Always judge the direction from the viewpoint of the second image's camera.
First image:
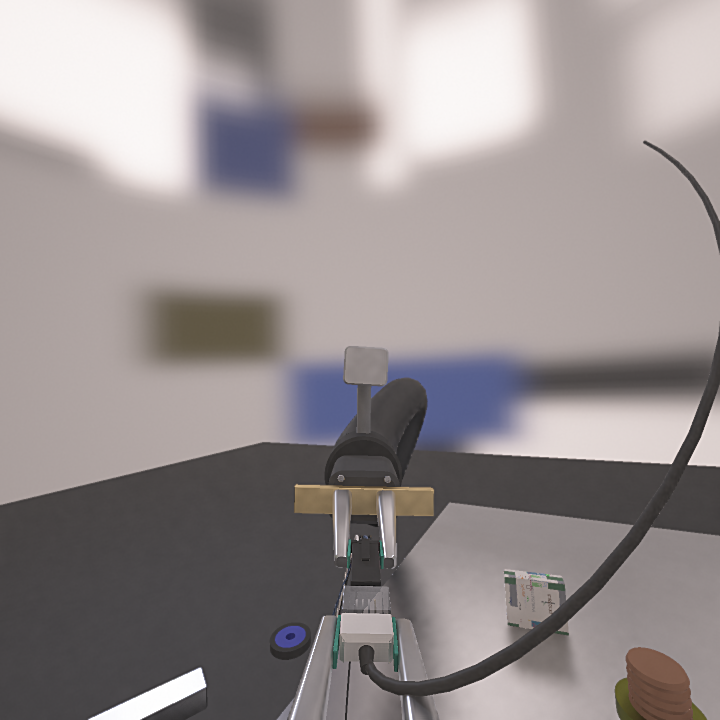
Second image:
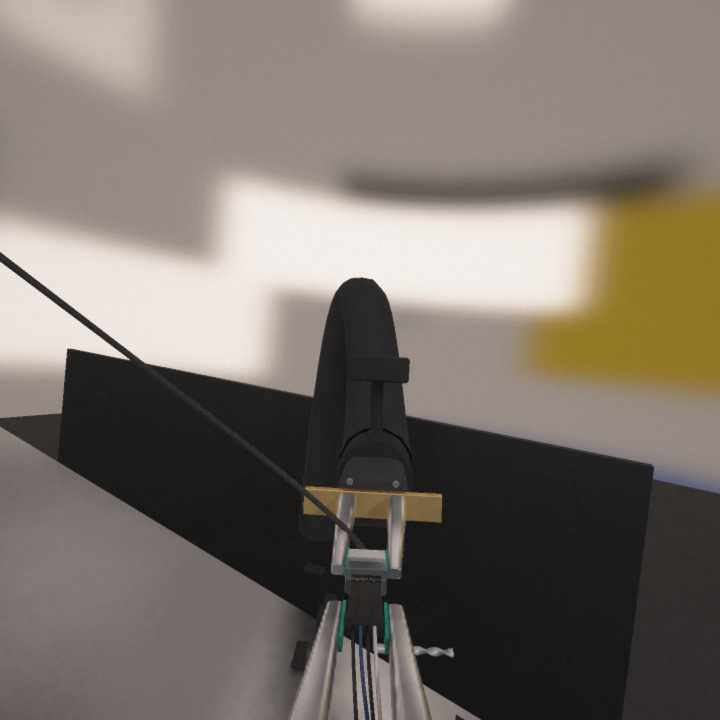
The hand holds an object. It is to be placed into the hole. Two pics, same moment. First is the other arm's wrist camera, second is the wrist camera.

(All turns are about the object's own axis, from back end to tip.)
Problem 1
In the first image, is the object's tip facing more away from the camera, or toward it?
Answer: toward
